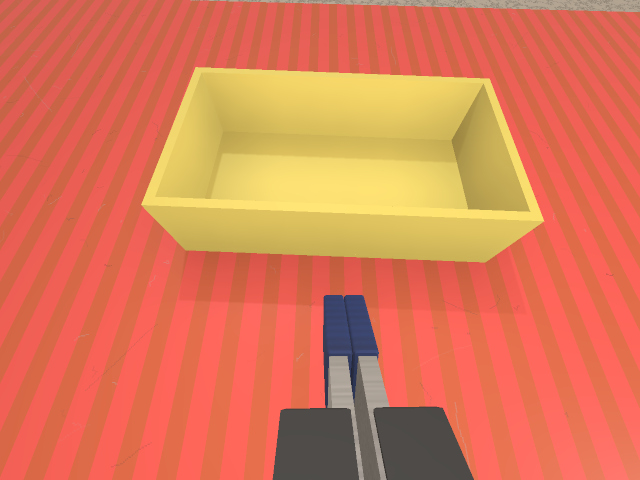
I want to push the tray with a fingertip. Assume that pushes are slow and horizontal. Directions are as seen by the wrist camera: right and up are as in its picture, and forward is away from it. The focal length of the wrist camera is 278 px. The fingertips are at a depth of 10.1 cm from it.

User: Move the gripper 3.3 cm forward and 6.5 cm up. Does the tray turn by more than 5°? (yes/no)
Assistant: no

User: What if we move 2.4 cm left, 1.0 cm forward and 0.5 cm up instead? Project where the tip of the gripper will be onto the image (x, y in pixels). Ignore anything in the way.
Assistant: [279, 300]

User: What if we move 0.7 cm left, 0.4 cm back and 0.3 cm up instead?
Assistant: [323, 315]
